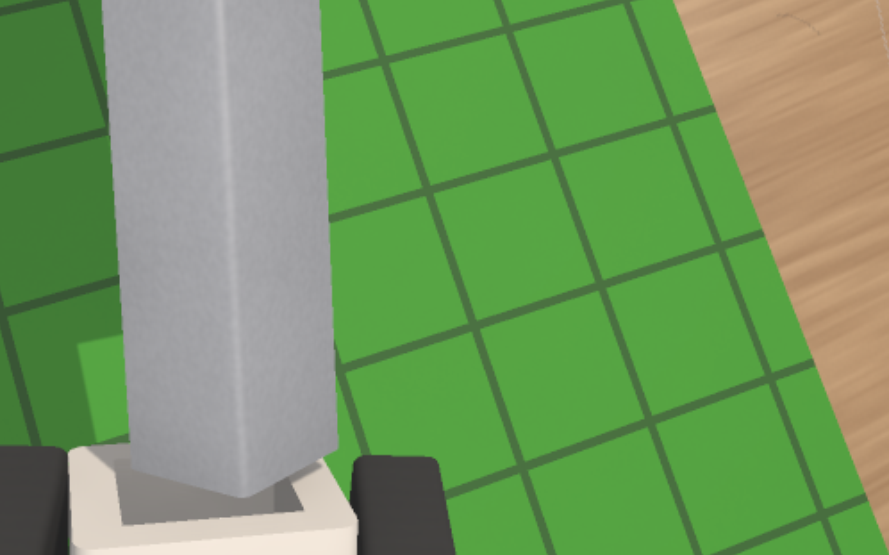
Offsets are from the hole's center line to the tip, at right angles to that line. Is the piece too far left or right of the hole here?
right
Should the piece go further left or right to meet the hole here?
left
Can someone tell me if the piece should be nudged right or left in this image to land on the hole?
It should be nudged left.
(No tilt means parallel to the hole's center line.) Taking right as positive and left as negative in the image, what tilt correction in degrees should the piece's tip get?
-3°
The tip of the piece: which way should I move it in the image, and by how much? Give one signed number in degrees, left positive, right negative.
3°
